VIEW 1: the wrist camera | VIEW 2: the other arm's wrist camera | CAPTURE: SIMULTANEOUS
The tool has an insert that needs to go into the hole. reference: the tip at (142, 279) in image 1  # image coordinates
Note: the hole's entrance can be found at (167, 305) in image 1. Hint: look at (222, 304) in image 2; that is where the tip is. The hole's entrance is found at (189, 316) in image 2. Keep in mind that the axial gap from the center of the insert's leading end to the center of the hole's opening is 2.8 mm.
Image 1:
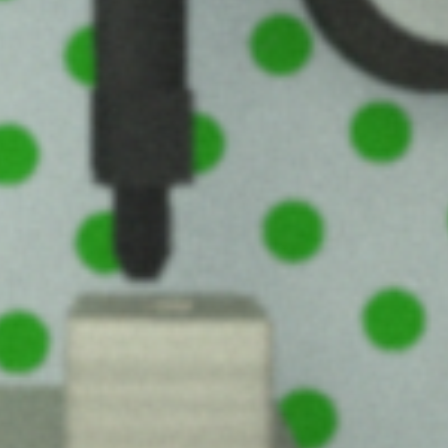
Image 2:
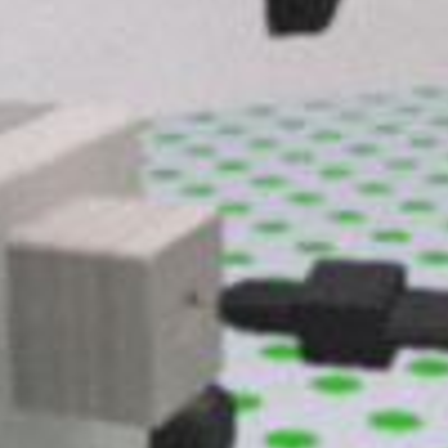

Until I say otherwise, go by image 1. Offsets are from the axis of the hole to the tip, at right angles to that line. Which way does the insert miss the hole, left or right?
left
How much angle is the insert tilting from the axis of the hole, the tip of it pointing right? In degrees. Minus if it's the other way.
+1
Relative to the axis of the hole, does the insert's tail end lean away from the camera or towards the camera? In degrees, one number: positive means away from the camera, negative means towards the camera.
-2
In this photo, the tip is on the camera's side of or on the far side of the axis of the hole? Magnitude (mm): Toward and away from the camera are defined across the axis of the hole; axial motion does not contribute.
camera's side, 1.0 mm
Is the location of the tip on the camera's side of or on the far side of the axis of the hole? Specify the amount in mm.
camera's side, 1.0 mm
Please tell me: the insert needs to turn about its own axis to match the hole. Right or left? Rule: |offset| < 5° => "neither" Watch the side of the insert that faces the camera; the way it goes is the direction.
left
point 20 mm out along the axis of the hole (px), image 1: (168, 117)
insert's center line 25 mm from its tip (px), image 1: (140, 43)
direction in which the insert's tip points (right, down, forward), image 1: [0.01, 1.00, 0.00]
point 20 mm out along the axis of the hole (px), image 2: (363, 338)
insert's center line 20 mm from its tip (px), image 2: (397, 316)
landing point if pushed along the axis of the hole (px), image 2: (198, 301)
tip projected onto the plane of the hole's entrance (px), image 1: (142, 306)
